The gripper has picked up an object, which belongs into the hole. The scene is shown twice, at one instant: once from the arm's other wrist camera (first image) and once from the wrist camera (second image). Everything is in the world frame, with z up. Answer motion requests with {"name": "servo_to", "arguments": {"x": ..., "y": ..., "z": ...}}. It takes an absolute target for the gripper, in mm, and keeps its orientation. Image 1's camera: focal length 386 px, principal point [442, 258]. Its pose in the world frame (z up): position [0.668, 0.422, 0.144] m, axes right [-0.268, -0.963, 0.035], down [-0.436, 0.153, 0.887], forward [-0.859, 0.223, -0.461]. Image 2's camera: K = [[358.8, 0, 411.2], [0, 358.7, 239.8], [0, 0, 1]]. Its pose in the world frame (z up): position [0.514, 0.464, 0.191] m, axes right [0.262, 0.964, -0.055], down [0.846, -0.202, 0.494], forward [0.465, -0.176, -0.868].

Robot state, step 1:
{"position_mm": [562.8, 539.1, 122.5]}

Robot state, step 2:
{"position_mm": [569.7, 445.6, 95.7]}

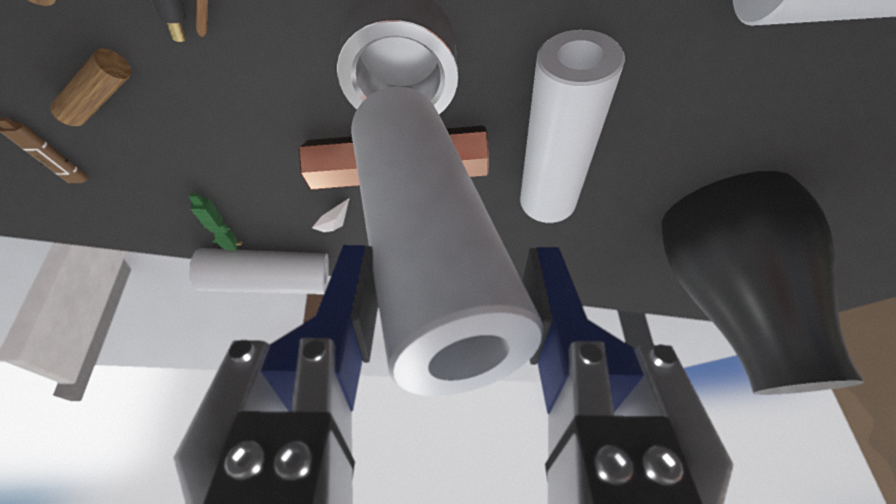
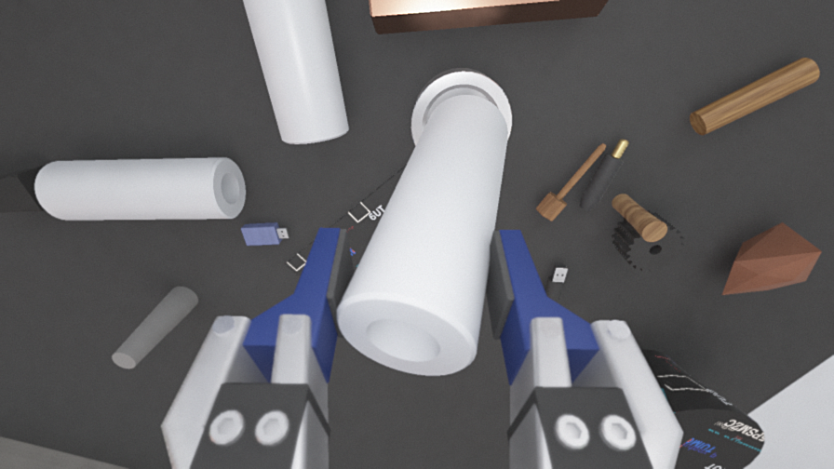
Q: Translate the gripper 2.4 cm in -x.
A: {"name": "servo_to", "arguments": {"x": 545.7, "y": 445.6, "z": 95.7}}
